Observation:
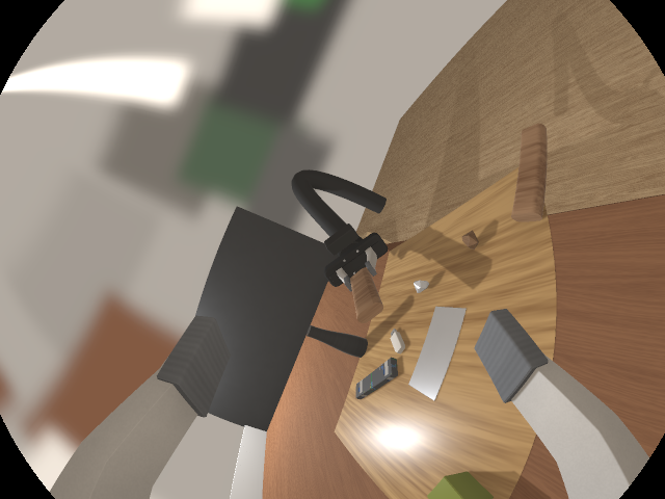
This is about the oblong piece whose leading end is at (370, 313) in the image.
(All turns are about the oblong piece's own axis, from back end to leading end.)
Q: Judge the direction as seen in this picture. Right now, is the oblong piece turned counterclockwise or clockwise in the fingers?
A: counterclockwise
